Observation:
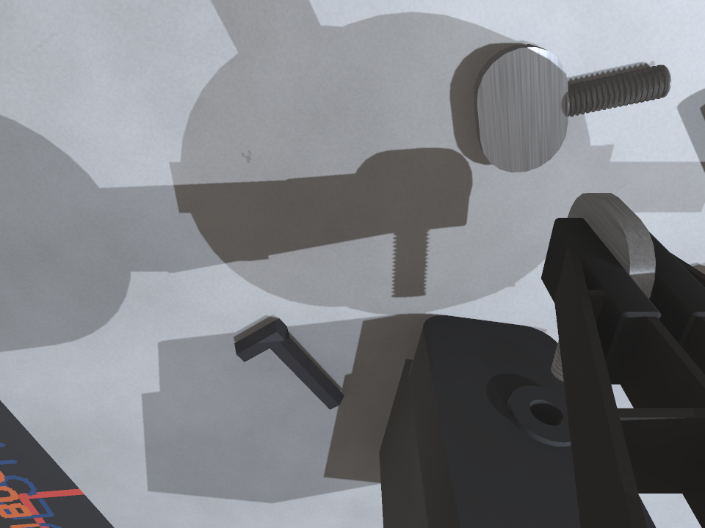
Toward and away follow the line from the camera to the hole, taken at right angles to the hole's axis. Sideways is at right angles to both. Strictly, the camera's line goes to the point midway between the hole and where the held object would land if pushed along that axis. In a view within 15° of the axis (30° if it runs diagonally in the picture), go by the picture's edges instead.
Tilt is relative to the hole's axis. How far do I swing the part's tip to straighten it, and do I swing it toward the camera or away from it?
6.5°, toward the camera
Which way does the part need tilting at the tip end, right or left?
Left
